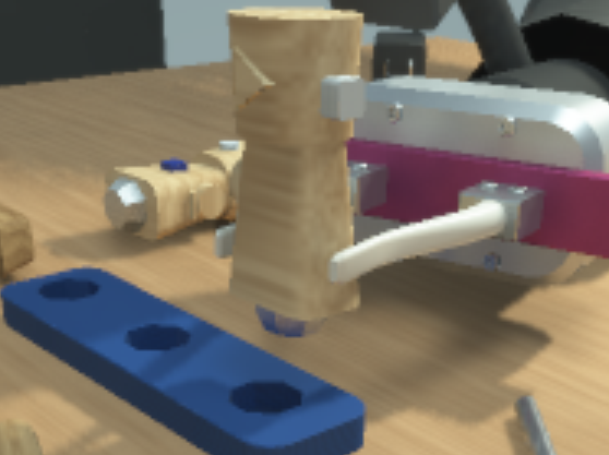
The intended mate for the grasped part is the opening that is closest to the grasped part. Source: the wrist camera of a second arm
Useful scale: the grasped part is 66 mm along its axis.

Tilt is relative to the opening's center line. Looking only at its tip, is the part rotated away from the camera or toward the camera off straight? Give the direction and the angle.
Toward the camera, 2°
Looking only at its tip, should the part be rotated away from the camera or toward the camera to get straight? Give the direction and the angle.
Away from the camera, 2°
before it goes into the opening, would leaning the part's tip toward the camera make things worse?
yes
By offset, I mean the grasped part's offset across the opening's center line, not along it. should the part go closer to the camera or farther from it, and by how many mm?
closer to the camera, 9.0 mm
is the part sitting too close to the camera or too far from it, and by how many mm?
too far from the camera, 9.0 mm
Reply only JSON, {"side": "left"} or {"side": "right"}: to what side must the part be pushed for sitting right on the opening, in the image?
{"side": "left"}
